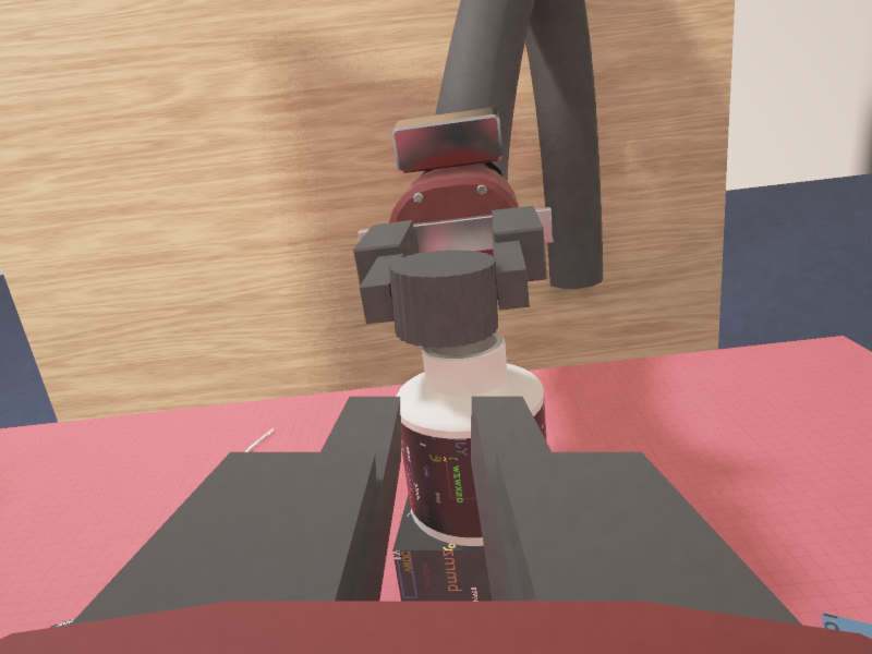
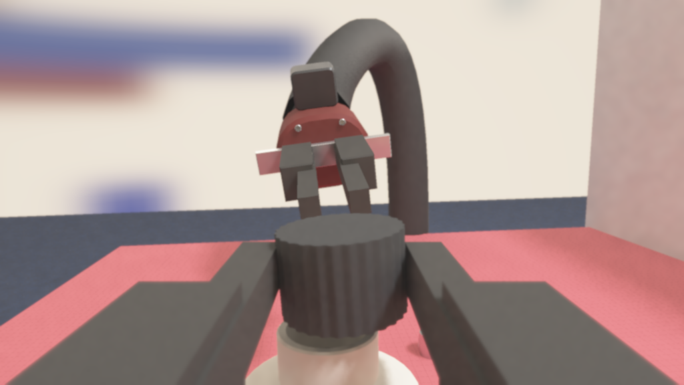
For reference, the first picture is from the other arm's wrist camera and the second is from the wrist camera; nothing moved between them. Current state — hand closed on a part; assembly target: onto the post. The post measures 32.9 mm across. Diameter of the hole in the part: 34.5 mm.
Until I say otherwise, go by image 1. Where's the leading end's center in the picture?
[446, 328]
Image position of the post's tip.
[462, 342]
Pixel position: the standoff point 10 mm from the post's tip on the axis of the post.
[460, 318]
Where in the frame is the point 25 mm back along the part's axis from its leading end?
[442, 266]
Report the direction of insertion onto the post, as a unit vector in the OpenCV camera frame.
[0.11, 0.93, 0.34]
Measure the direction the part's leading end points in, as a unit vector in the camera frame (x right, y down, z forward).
[0.07, 0.94, 0.34]
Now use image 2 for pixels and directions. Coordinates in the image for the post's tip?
[327, 327]
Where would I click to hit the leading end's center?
[344, 307]
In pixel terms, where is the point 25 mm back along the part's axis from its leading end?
[339, 232]
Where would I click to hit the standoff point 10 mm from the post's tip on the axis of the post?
[326, 297]
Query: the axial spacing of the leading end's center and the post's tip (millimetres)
6.5 mm
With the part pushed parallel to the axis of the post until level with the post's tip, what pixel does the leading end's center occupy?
[345, 326]
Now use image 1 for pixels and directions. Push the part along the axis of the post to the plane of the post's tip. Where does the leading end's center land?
[448, 343]
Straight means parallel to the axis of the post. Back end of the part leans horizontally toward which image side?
Right
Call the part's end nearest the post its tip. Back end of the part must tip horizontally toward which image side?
Left
